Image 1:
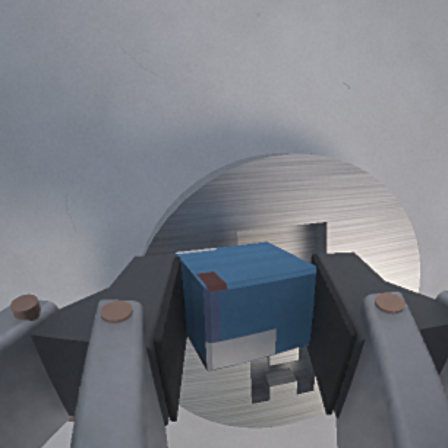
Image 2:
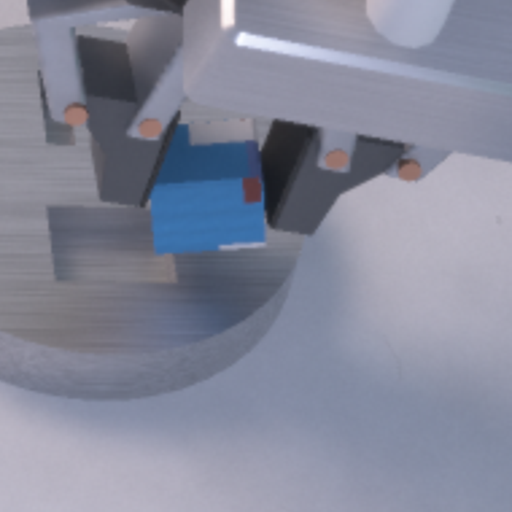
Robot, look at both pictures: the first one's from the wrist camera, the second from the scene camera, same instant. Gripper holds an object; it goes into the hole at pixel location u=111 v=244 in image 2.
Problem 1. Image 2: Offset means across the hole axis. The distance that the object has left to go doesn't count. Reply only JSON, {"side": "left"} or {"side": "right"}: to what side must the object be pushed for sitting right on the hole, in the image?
{"side": "left"}

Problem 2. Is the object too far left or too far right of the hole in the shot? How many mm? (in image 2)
Right, 17.8 mm

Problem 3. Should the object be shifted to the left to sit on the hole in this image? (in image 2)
Yes

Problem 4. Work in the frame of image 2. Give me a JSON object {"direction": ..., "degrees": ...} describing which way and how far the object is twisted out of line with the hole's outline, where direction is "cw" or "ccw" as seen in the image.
{"direction": "cw", "degrees": 3}

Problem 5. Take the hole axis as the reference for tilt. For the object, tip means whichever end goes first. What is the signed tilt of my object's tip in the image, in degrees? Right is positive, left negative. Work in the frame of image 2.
12°

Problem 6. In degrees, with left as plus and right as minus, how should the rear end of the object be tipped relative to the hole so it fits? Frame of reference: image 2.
-12°
